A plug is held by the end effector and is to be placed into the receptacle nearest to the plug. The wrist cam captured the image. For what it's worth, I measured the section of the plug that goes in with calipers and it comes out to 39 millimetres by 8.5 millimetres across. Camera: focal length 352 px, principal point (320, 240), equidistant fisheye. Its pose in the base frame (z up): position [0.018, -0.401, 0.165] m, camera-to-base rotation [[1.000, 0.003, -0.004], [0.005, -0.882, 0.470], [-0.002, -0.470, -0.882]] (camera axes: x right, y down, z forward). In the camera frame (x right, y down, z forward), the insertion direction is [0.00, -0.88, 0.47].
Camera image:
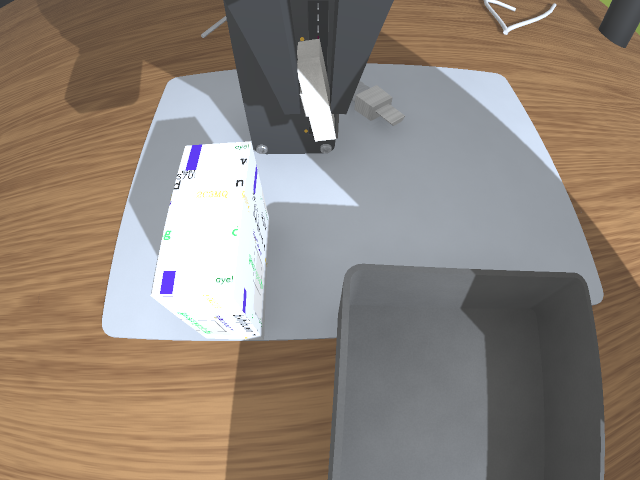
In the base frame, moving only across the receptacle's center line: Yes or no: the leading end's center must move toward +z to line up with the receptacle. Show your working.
Move to the right ≈ 0.0 mm, along [1.00, 0.00, -0.02]
Move away from the viewer ≈ -8.5 mm, along [-0.02, 0.00, -1.00]
z: 0.0 × -0.02 + -8.5 × -1.0 = 8.5 mm
So: Yes

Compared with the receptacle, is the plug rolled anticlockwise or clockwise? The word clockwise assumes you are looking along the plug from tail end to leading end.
Anticlockwise

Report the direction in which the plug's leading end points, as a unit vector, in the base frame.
[0.00, 1.00, -0.02]

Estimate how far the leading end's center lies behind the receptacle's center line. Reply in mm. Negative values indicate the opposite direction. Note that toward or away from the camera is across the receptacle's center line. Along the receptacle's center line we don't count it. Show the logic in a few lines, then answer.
Leading end at (317, 78), receptacle at (318, 38)
Gap along the axis ≈ 20.6 mm
Pushed straight in, it lands at (317, 53)
Its miss has a component of 15.3 px away from the viewer
Scale that way ≈ 1.79 px/mm
Offset = 15.3 / 1.79 = 8.5 mm
So: 8.5

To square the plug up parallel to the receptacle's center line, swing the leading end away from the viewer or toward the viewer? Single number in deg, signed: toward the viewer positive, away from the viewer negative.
1

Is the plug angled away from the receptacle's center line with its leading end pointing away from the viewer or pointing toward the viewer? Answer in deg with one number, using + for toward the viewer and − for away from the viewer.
-1

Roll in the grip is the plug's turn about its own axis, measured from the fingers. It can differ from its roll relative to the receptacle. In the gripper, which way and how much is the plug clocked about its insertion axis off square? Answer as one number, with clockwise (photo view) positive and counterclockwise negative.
-10°

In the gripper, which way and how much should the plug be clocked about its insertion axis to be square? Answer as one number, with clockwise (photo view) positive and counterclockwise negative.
10°

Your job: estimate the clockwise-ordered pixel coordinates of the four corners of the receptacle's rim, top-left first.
(307, 0), (328, 0), (327, 72), (309, 72)

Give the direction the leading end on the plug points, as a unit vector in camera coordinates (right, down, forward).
[0.00, -0.87, 0.49]

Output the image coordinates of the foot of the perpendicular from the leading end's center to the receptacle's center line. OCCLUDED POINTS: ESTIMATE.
(317, 62)

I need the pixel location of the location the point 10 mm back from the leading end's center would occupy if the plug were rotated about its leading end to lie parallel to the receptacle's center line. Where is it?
(317, 92)
